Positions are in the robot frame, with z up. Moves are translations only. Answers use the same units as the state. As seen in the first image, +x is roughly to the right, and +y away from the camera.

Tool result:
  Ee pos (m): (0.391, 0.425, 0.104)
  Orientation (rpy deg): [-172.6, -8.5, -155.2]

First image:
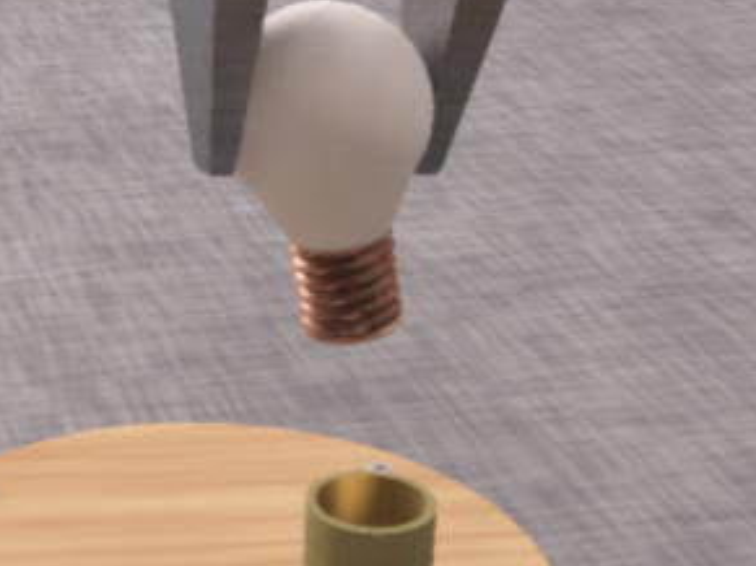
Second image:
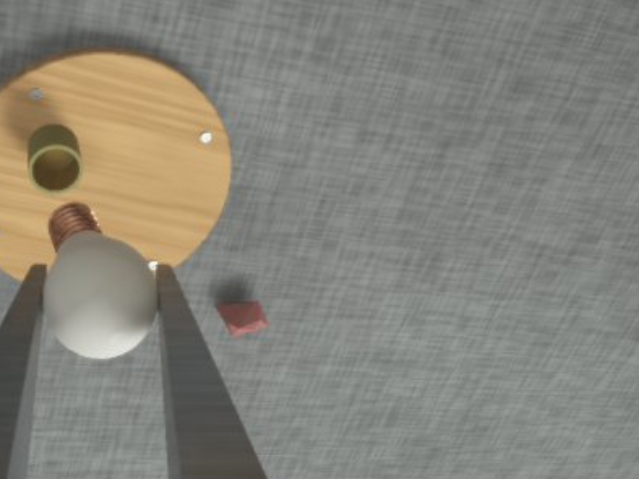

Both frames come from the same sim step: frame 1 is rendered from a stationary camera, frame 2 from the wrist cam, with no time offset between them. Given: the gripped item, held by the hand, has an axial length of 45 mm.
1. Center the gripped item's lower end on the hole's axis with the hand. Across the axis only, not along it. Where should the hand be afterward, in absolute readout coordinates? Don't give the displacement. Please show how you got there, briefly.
Now at (0.391, 0.425, 0.104)
Move by (0.004, -0.002, 0.000)
x: 0.391 + 0.004 = 0.395
y: 0.425 - 0.002 = 0.423
z: 0.104 + 0.000 = 0.104
Final answer: (0.395, 0.423, 0.104)
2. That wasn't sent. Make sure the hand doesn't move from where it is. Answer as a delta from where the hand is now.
(0.000, 0.000, 0.000)
